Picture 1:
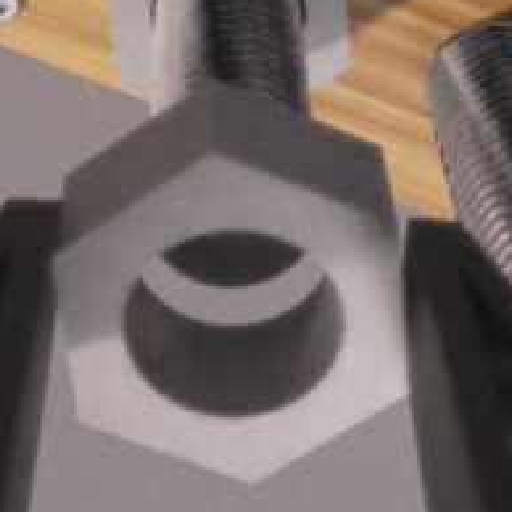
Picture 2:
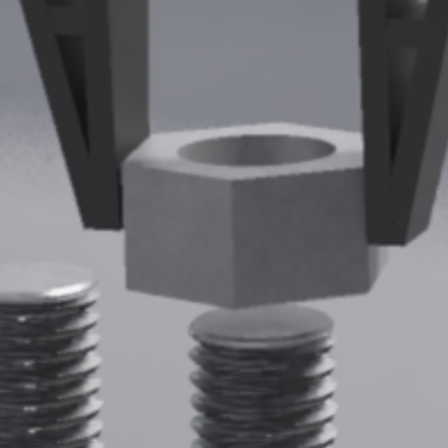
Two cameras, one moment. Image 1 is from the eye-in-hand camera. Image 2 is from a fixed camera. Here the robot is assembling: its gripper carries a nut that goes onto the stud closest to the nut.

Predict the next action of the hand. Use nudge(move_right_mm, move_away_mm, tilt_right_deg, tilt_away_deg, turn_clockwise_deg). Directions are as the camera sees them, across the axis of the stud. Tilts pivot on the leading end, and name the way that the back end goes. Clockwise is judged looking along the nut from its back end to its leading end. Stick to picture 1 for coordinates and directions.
nudge(0.0, 0.4, 0, 0, 0)
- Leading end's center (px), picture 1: [232, 238]
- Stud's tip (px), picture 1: [231, 214]
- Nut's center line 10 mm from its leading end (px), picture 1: [233, 302]
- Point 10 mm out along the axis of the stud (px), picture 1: [232, 274]
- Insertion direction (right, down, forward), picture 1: [0.01, -0.45, 0.89]
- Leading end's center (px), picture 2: [259, 276]
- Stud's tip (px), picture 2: [261, 320]
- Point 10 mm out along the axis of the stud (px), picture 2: [259, 228]
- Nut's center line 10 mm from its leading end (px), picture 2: [257, 183]
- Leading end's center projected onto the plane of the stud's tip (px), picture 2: [260, 321]
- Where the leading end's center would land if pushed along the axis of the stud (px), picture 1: [231, 210]
